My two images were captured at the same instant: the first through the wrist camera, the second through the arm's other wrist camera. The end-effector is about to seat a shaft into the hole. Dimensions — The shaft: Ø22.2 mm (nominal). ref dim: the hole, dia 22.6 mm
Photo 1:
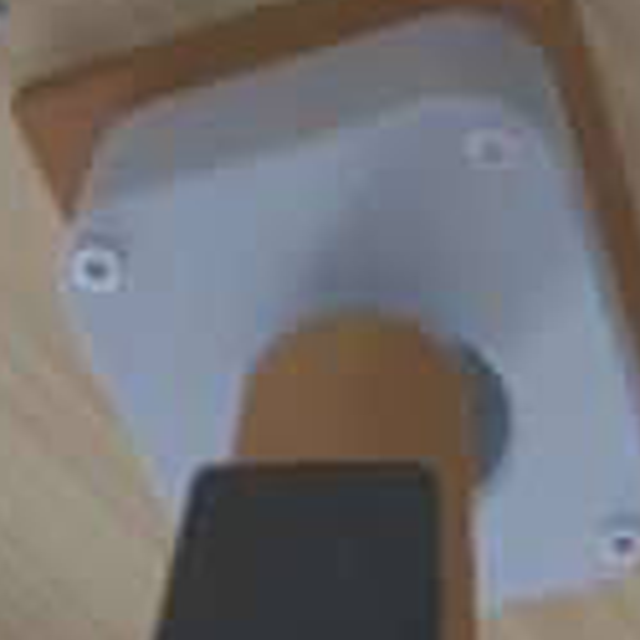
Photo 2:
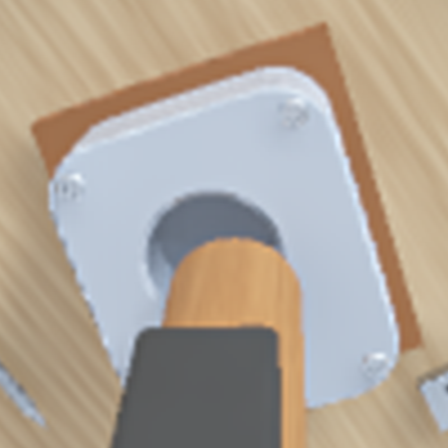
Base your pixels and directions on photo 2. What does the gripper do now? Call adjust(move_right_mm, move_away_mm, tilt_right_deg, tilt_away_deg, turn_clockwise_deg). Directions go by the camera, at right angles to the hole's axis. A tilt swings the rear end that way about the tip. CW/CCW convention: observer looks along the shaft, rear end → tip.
adjust(-4.9, -4.2, -1, -6, 0)
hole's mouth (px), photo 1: (400, 428)
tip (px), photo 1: (355, 416)
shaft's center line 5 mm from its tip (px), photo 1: (353, 440)
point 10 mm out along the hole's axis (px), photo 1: (398, 486)
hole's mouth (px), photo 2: (211, 261)
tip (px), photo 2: (235, 299)
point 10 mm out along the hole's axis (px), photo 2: (207, 282)
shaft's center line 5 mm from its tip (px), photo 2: (234, 313)
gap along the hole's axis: 5.1 mm
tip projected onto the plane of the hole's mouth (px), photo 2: (236, 288)
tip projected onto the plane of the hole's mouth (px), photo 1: (357, 387)
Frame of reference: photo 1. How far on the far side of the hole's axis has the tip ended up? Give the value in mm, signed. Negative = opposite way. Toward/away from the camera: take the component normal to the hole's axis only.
-4.6
